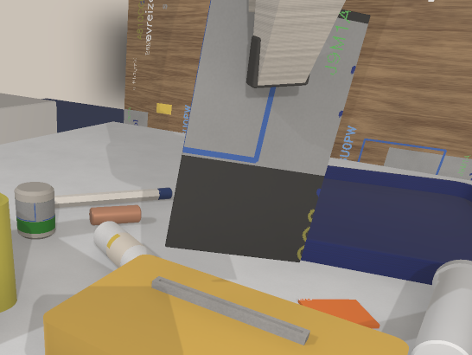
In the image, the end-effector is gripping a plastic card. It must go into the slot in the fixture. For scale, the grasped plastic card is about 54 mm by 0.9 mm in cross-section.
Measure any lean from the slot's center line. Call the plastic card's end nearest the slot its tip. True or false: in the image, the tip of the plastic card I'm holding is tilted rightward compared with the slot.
False
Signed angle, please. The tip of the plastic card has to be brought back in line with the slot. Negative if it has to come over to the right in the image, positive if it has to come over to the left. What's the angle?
-3°
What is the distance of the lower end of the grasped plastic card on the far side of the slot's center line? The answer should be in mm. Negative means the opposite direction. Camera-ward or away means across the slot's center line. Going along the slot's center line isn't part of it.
19.2
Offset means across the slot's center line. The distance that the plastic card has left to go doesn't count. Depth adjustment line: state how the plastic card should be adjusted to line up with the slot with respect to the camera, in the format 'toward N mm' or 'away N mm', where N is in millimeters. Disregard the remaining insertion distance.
toward 19.2 mm
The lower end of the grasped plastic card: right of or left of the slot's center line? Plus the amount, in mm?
0.0 mm
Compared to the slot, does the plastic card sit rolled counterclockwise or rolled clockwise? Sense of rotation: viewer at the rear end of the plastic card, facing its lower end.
Counterclockwise
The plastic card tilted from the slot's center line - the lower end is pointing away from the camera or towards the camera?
Towards
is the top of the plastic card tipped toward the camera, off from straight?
no
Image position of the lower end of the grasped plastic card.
(233, 254)
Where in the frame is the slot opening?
(224, 303)
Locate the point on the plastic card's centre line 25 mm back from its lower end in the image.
(249, 189)
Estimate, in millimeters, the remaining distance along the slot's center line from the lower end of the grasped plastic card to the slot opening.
10.6 mm
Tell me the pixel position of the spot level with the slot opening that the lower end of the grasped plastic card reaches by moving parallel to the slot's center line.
(229, 279)
